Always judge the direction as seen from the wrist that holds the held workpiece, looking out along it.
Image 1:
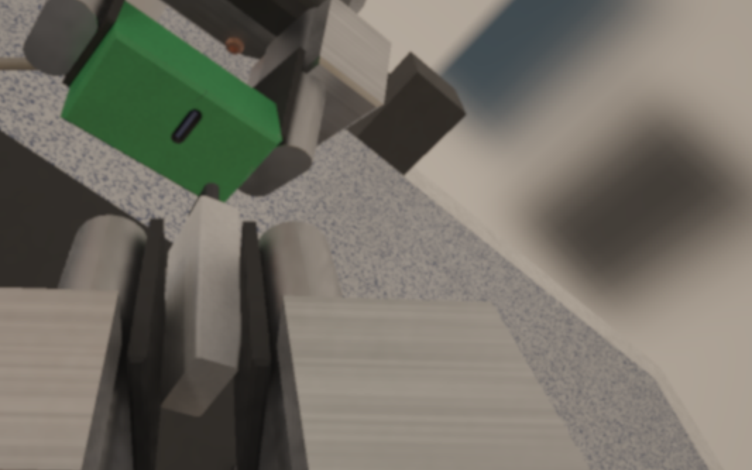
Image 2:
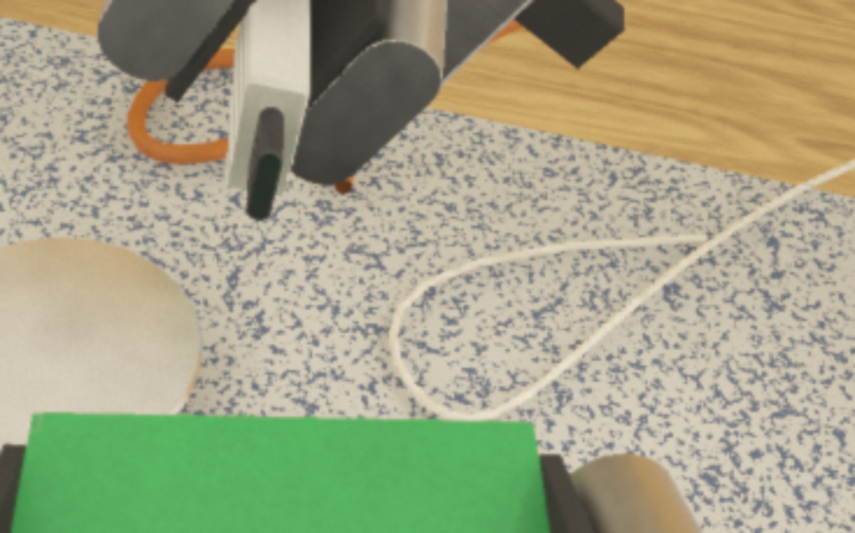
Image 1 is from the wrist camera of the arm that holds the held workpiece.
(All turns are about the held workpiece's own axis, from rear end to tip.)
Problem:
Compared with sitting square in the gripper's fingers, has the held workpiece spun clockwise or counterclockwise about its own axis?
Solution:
Clockwise
